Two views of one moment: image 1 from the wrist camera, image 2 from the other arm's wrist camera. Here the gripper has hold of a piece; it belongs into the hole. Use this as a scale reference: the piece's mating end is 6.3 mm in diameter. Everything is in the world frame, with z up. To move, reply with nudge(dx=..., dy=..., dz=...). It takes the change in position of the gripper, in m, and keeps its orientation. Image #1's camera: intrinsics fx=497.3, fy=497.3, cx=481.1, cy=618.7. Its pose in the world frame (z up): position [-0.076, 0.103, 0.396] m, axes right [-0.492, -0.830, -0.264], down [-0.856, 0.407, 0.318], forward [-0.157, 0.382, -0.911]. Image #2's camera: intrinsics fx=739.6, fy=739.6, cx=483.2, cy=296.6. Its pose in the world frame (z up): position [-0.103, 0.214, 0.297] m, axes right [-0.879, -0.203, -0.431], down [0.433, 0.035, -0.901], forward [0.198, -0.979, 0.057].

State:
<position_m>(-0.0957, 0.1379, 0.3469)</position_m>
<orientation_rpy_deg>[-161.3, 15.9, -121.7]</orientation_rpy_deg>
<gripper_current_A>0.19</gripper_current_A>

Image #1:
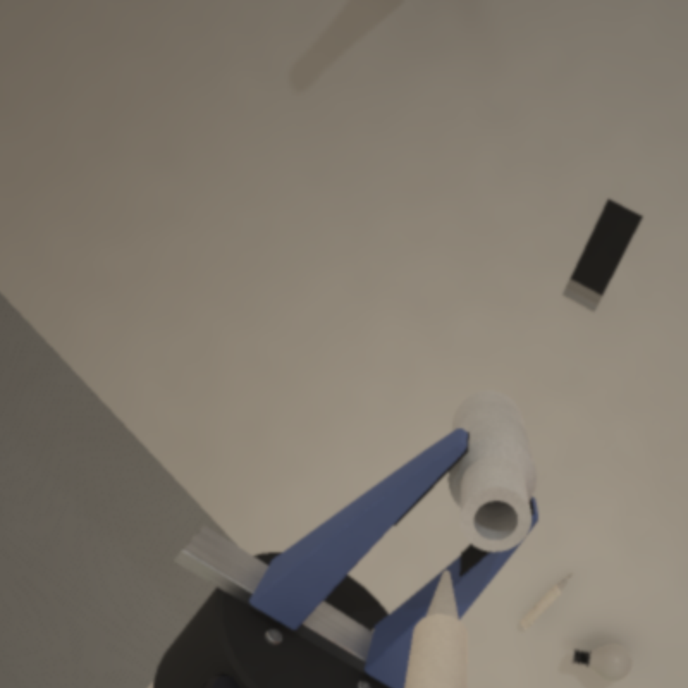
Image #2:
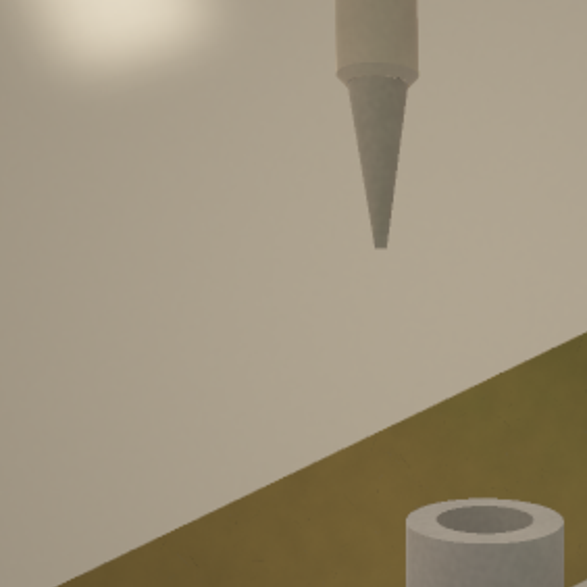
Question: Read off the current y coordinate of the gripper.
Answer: 0.1379
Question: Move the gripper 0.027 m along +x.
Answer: nudge(dx=0.0270, dy=0.0000, dz=0.0000)
